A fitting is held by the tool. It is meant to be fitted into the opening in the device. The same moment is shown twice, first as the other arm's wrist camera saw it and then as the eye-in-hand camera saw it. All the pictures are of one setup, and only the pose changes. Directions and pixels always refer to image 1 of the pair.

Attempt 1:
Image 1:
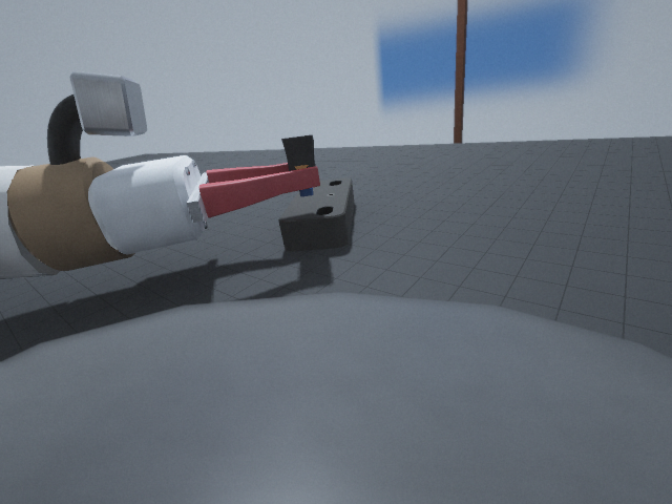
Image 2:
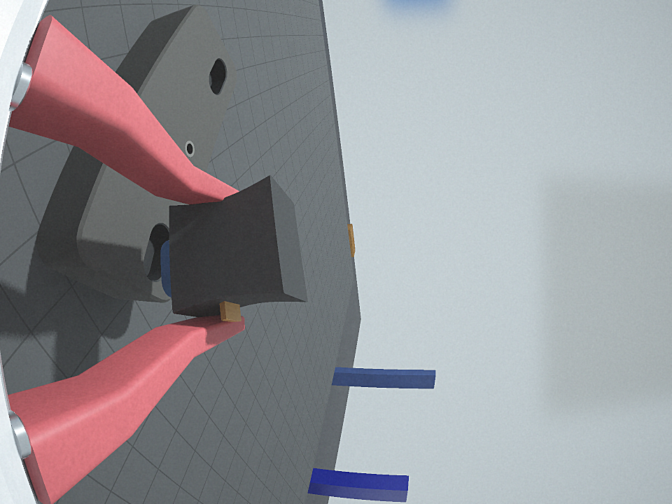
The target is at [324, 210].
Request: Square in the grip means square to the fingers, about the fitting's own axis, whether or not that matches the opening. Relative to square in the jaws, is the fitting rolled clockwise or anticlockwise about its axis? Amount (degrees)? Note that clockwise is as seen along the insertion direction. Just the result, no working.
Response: 12 deg clockwise
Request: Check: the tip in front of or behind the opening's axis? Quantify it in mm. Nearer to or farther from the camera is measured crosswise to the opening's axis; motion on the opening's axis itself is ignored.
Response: 7.6 mm in front
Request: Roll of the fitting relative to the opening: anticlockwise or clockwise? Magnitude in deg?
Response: 9 deg anticlockwise
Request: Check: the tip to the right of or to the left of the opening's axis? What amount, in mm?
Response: 10.9 mm left
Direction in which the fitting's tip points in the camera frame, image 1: [0.13, 0.96, 0.25]
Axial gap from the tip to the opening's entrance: 14.8 mm

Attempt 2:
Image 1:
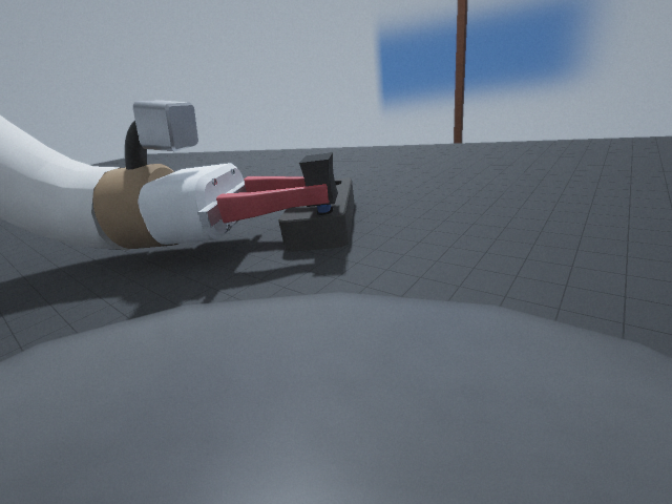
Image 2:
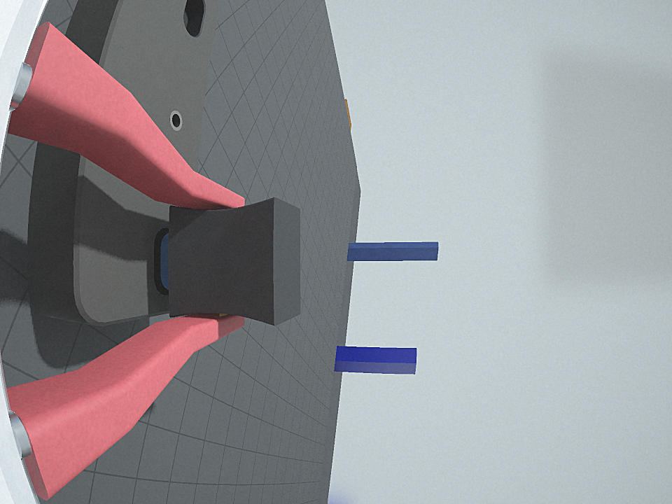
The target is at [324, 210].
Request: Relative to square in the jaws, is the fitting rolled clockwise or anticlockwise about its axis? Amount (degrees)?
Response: 0 deg
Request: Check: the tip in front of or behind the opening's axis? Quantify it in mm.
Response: 0.0 mm
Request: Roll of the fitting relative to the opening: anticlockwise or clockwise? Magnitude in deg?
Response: 0 deg
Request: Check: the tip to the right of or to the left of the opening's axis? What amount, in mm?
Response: 0.0 mm
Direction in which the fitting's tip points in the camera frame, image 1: [0.13, 0.88, 0.45]
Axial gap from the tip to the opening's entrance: 0.9 mm

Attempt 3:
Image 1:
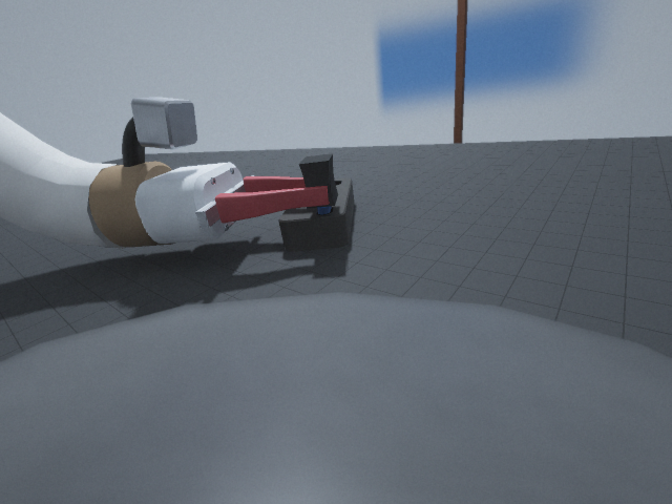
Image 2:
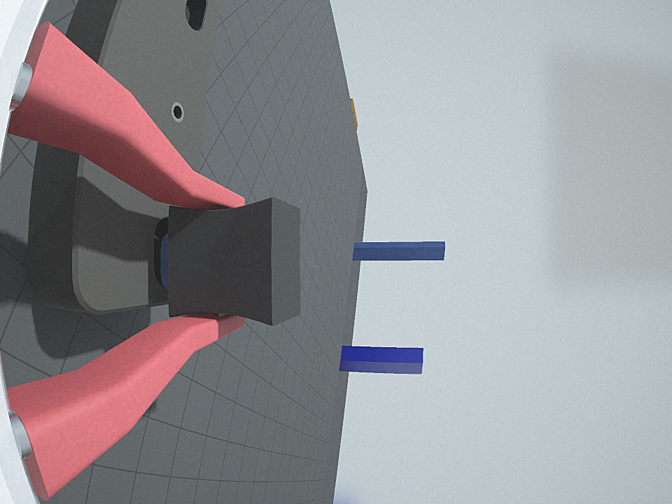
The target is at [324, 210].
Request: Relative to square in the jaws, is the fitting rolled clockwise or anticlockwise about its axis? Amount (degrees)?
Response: 0 deg
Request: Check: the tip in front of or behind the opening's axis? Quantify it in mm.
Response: 2.8 mm in front
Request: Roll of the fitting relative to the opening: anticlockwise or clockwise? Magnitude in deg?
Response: 0 deg
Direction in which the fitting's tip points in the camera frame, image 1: [0.13, 0.88, 0.45]
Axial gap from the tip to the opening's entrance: 0.5 mm

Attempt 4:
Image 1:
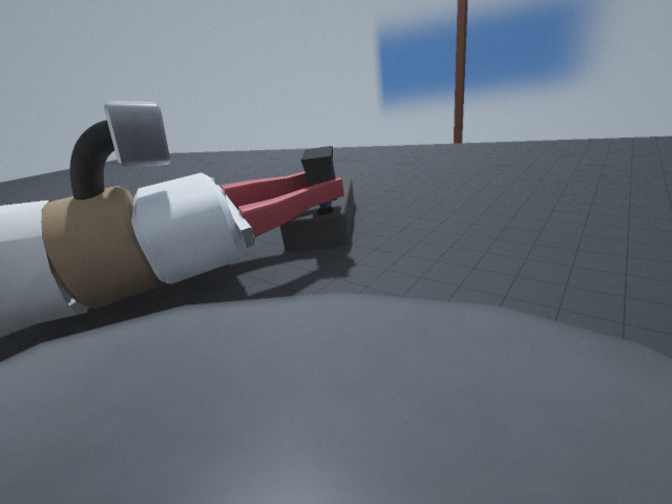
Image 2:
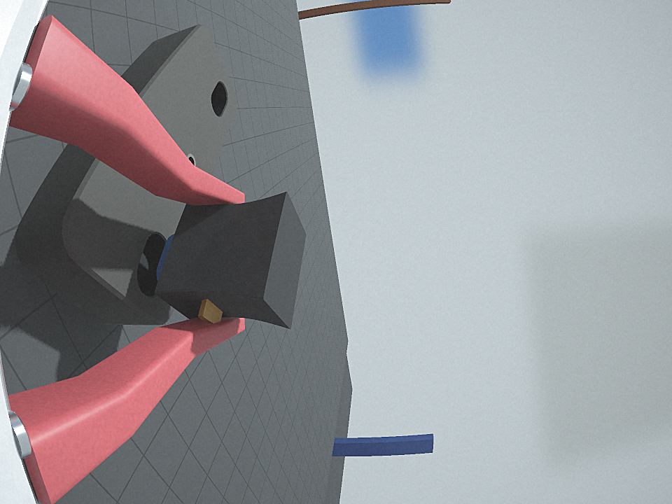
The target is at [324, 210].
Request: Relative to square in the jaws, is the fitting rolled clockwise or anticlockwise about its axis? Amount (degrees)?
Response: 29 deg clockwise
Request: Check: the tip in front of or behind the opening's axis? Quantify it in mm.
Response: 1.2 mm behind
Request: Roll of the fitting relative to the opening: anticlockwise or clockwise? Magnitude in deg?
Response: 3 deg anticlockwise
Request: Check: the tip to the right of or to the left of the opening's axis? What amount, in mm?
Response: 1.5 mm right
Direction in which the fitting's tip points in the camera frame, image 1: [0.13, 0.84, 0.53]
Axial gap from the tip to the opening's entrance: 4.5 mm

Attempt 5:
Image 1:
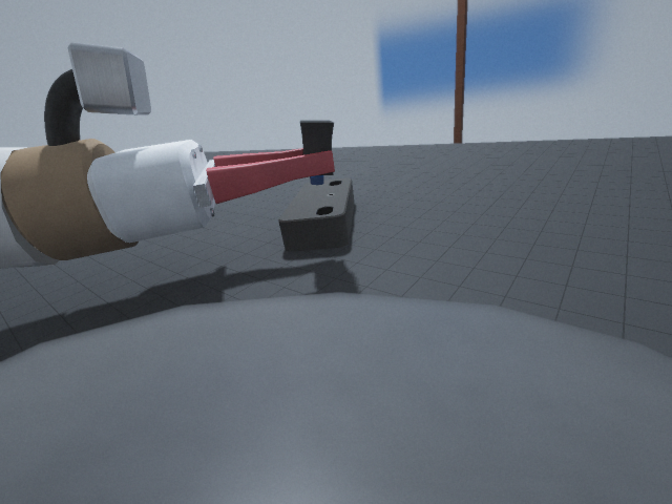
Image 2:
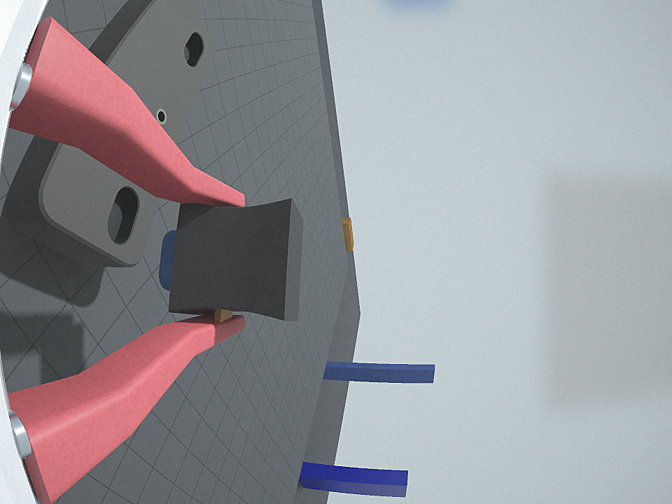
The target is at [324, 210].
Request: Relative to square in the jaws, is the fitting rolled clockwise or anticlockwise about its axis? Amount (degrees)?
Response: 10 deg clockwise
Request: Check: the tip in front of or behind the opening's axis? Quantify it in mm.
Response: 15.8 mm in front
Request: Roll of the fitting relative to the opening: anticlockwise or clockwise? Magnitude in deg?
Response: 10 deg anticlockwise
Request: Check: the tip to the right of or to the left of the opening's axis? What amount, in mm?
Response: 2.5 mm left
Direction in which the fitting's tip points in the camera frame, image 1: [-0.02, 0.90, 0.44]
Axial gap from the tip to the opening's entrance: 24.7 mm
